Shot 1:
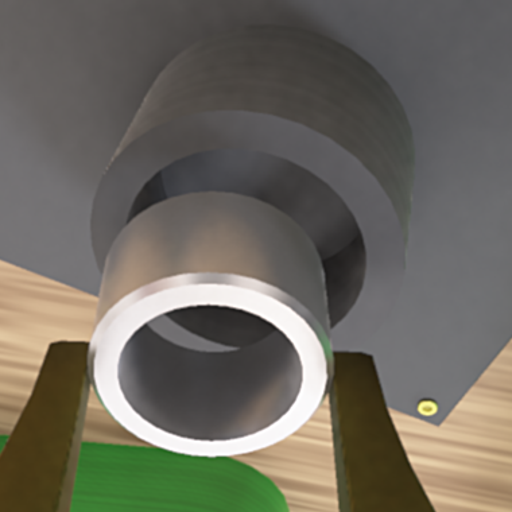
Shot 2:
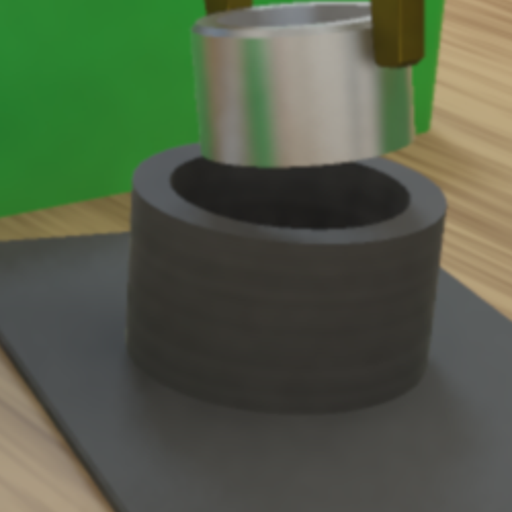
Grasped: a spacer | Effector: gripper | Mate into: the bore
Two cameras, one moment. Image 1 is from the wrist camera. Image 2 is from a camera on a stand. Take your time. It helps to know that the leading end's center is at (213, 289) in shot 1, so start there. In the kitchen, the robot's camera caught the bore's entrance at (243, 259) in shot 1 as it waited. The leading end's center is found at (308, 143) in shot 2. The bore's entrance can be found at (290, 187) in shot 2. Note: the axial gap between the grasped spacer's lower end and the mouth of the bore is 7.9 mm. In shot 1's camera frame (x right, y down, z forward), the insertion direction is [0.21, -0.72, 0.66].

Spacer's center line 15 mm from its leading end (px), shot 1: (210, 356)
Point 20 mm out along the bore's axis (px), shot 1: (216, 346)
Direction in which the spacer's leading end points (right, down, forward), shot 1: [0.03, -0.71, 0.71]
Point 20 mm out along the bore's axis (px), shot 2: (301, 60)
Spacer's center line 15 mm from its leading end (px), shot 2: (301, 44)
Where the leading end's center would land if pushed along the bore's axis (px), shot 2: (303, 193)
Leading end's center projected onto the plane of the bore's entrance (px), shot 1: (224, 257)
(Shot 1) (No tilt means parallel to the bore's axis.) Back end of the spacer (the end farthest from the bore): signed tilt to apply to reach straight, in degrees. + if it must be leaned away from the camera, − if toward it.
5°
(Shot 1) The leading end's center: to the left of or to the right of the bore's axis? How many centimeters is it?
Left, 0.3 cm
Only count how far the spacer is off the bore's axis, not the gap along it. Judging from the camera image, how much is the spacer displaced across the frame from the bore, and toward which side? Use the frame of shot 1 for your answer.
3 mm toward the left
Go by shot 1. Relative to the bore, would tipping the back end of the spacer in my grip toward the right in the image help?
No
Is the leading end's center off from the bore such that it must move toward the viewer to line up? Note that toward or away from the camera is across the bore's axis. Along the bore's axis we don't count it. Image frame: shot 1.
Yes
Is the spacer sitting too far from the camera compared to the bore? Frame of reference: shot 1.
Yes
